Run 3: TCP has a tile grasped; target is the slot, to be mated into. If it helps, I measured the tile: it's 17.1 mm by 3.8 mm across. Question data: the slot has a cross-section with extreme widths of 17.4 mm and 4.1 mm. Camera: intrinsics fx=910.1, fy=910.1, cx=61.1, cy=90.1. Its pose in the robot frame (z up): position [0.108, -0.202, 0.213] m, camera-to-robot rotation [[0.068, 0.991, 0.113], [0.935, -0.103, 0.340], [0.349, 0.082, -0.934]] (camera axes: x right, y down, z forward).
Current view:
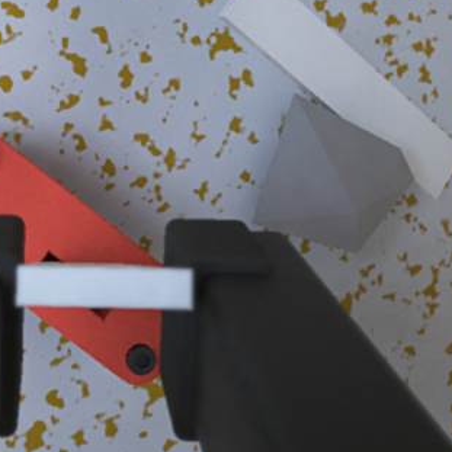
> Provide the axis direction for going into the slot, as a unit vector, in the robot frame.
[0.14, 0.14, -0.98]
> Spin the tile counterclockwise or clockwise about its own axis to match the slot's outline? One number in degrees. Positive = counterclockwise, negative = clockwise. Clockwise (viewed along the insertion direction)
-36
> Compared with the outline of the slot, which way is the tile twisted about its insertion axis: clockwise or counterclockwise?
It's twisted counterclockwise.
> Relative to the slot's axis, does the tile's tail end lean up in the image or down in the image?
Up
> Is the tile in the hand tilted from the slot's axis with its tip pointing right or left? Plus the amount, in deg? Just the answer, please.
11 deg right
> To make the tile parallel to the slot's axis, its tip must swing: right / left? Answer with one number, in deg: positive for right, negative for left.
-11
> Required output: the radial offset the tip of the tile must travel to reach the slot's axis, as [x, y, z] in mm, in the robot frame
[3.2, 0.3, 0.5]
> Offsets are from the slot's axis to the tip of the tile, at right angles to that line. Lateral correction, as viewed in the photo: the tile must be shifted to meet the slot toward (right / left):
Right
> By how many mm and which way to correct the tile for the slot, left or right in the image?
0.7 mm right
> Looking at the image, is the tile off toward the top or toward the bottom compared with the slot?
It's off toward the top of the image.
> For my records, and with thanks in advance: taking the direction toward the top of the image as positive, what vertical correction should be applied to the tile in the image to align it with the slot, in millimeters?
-3.2 mm
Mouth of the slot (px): (77, 286)
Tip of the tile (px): (77, 272)
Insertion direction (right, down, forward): [-0.20, 0.04, 0.98]
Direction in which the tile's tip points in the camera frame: [-0.01, 0.18, 0.98]
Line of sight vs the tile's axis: 2 deg
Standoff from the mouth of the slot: 3.7 mm
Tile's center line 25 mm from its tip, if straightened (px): (110, 295)
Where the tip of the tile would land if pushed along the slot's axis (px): (73, 270)
